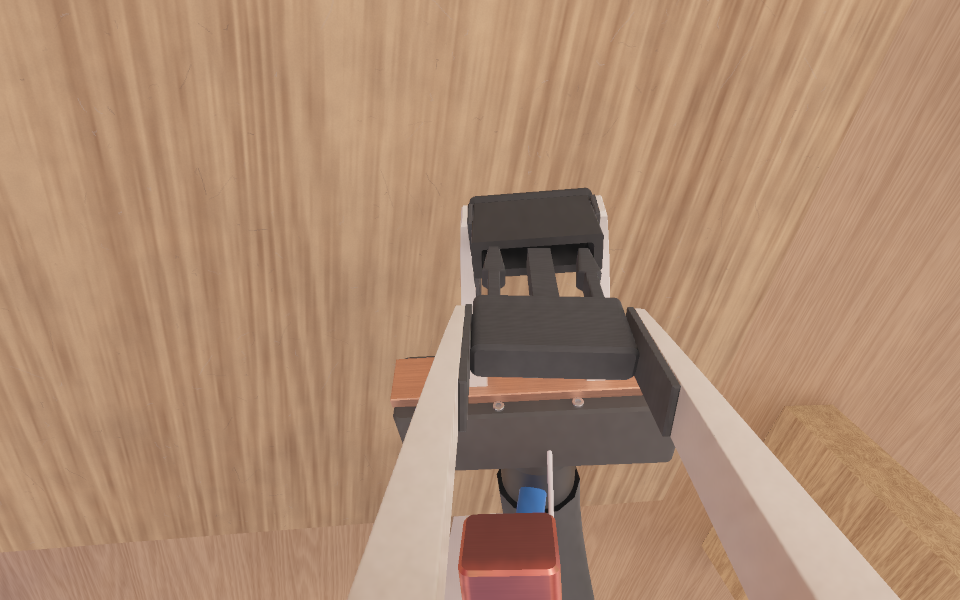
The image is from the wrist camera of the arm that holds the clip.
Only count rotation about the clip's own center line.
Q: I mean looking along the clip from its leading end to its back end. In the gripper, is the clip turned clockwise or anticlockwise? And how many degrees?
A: 0 deg
